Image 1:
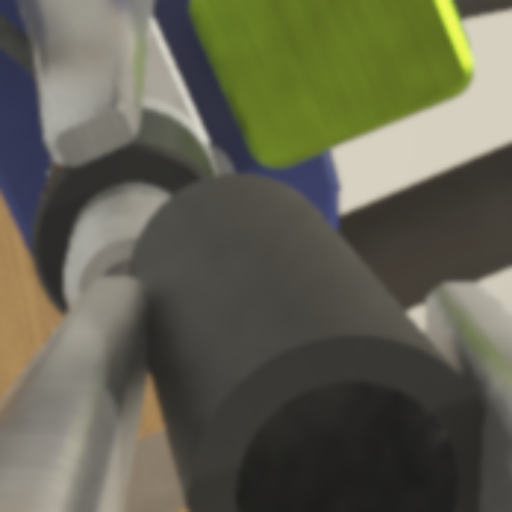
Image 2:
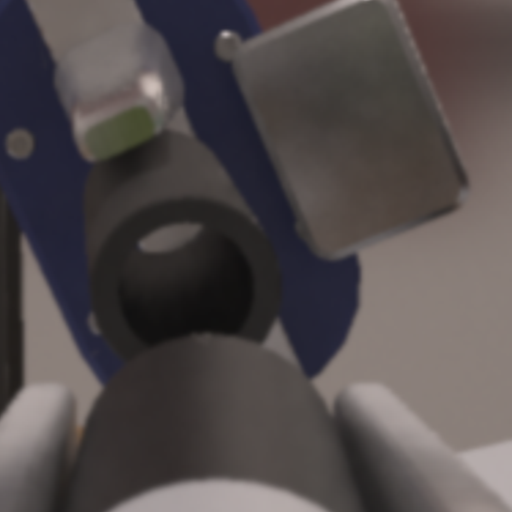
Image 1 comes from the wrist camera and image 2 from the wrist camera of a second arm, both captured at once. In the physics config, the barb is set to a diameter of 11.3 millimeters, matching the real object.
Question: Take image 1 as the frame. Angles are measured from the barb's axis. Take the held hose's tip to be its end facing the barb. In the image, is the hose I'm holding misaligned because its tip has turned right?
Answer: No
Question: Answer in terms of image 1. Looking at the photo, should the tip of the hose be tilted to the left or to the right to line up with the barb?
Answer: To the right.
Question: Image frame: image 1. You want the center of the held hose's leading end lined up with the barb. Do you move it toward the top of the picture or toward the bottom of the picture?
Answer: down
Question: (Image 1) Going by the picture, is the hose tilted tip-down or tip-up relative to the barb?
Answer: tip-up
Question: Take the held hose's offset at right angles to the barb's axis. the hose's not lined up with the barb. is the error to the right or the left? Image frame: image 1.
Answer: to the right
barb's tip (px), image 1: (133, 294)
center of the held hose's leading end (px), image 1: (235, 277)
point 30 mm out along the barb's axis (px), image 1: (134, 396)
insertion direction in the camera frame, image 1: [-0.07, -0.13, 0.99]
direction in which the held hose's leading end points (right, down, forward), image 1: [-0.14, -0.18, 0.97]
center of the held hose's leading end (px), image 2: (186, 291)
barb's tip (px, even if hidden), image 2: (205, 386)
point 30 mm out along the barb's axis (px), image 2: (202, 315)
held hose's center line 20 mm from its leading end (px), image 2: (171, 244)
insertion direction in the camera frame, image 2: [-0.02, 0.19, -0.98]
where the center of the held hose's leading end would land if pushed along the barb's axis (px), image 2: (186, 296)
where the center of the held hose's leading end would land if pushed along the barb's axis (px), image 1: (233, 272)
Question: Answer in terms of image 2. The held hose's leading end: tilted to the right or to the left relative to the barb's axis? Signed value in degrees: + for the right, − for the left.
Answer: 4.4
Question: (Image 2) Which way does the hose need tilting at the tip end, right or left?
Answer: Left
